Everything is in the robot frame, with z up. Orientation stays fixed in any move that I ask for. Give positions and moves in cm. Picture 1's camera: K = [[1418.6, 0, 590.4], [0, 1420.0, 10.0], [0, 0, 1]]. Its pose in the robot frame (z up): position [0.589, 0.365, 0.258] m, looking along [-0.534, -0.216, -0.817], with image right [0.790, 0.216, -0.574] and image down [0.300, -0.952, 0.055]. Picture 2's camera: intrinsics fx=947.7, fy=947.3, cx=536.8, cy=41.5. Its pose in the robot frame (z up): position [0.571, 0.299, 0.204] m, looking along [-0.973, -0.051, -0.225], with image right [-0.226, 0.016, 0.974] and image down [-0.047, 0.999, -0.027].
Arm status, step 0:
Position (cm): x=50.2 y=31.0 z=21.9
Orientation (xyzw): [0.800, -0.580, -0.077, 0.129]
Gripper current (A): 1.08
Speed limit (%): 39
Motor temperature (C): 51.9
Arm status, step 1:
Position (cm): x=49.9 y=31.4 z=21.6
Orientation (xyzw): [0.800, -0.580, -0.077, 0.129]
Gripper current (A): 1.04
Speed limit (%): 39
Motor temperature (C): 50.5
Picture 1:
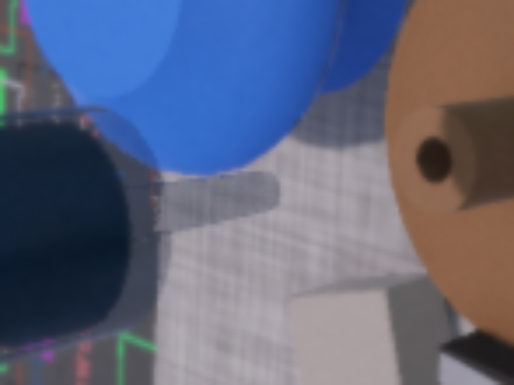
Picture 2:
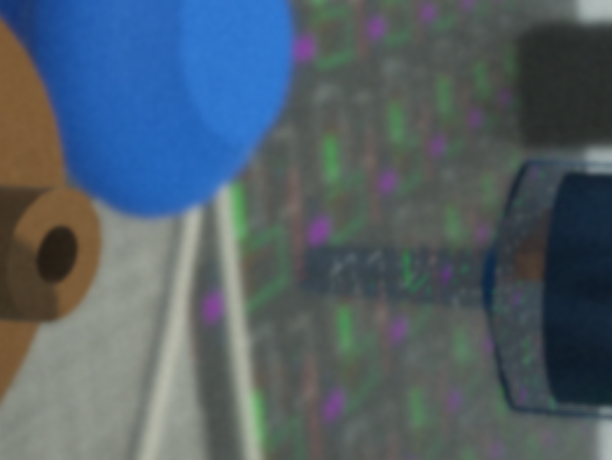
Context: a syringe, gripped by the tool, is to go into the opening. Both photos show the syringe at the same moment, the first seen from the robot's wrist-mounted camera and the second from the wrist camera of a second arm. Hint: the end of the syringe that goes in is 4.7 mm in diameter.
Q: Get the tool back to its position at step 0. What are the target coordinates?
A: x=50.2 y=31.0 z=21.9

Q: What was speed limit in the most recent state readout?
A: 39%

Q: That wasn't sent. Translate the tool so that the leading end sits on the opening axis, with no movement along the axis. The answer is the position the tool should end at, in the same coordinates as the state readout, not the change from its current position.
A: x=49.9 y=31.4 z=21.6
